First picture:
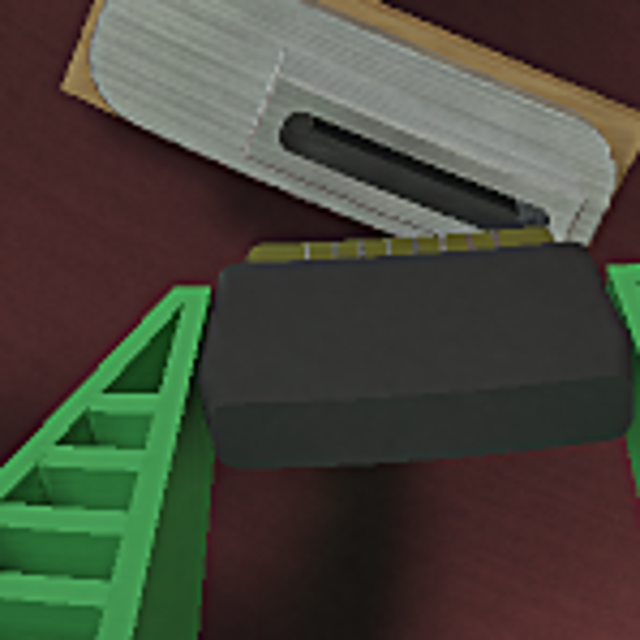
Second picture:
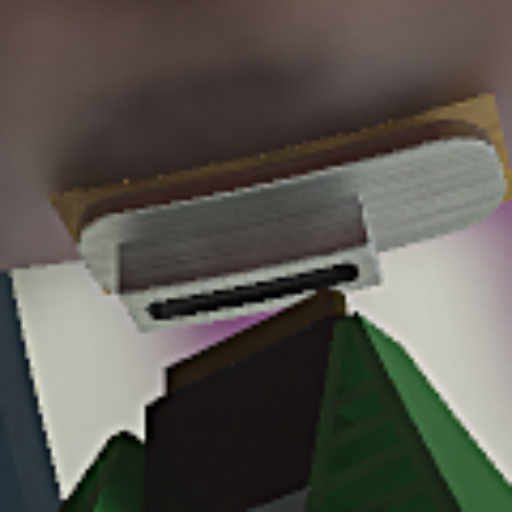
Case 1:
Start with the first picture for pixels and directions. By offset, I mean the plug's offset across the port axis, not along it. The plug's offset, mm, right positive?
-2.0 mm
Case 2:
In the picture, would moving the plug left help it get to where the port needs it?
No
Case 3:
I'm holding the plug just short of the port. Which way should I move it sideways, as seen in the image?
Right.
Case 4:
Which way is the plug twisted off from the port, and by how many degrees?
Counterclockwise, 27°
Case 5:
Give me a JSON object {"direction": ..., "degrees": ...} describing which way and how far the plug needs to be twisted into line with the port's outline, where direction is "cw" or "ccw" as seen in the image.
{"direction": "cw", "degrees": 27}
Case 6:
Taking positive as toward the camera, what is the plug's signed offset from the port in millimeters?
-3.7 mm
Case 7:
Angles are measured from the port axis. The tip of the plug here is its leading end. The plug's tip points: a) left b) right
a
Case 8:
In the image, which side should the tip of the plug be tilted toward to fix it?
Right
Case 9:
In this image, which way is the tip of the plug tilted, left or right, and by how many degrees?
Left, 2 degrees
